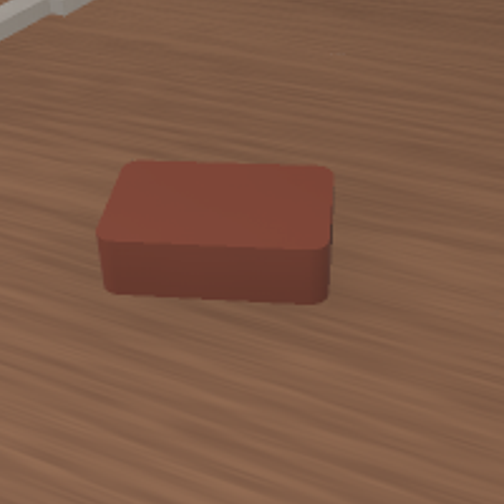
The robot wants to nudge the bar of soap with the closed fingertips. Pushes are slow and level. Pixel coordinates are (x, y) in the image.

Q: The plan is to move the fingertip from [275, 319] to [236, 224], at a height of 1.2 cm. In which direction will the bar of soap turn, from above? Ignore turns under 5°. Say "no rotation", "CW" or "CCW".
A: CCW
